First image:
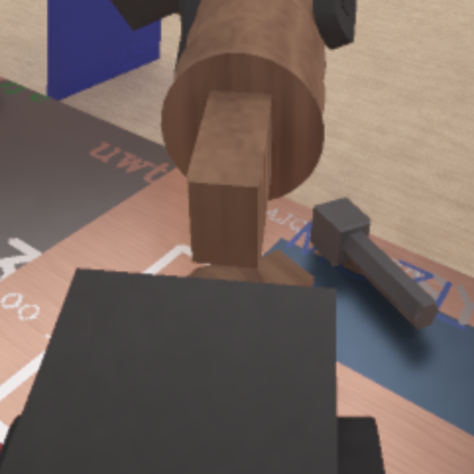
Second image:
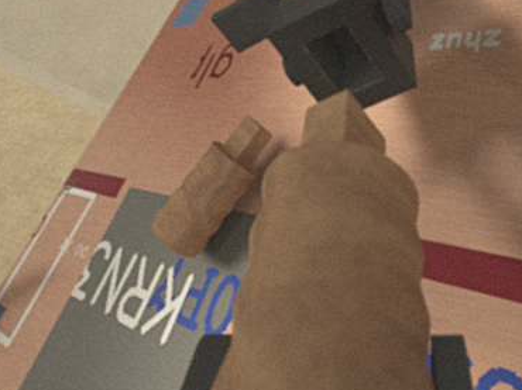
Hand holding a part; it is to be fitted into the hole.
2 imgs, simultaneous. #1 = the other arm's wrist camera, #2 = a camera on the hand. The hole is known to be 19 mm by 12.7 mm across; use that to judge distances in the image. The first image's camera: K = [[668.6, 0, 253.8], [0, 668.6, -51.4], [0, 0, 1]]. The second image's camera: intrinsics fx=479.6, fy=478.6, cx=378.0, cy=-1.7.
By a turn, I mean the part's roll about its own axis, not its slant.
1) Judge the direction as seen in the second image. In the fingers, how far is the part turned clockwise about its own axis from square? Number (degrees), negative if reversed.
-29
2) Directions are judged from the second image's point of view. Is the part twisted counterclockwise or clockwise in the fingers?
Counterclockwise
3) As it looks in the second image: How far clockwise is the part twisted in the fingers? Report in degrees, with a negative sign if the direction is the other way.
-29
